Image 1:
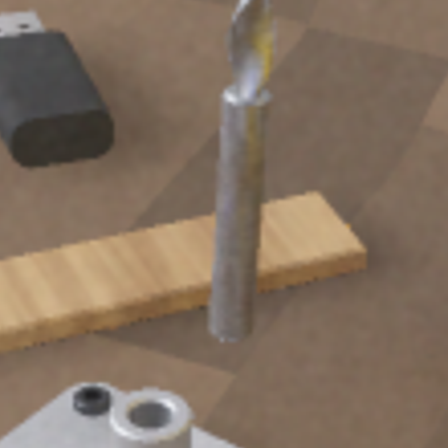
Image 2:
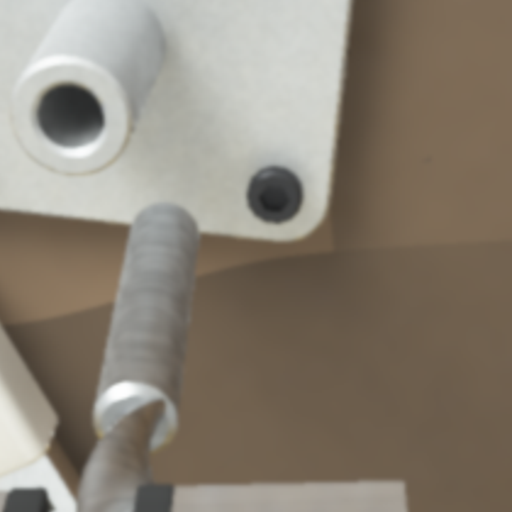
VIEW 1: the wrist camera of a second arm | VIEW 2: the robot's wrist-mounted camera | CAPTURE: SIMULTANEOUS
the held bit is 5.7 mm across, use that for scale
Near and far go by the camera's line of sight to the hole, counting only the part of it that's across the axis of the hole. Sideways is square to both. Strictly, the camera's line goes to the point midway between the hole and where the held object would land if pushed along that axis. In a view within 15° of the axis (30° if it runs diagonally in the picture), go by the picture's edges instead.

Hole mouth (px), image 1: (150, 412)
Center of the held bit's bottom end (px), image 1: (230, 332)
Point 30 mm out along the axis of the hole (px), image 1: (149, 212)
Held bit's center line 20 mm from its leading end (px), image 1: (240, 190)
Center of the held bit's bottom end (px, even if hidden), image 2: (165, 231)
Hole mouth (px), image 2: (69, 118)
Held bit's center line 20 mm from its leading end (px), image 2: (148, 339)
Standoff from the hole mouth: 9.5 mm
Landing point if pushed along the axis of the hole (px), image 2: (180, 188)
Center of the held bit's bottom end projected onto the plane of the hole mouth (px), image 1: (229, 391)
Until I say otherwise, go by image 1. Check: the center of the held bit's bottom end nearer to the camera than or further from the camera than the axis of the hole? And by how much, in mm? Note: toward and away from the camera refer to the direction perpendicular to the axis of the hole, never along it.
4.8 mm further
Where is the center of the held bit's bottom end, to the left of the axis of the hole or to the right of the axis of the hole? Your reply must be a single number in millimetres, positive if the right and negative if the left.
10.2
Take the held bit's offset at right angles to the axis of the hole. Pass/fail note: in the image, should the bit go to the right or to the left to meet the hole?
To the left
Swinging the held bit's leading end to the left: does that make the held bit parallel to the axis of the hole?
No
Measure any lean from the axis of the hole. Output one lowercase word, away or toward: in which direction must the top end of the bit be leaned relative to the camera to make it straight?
toward
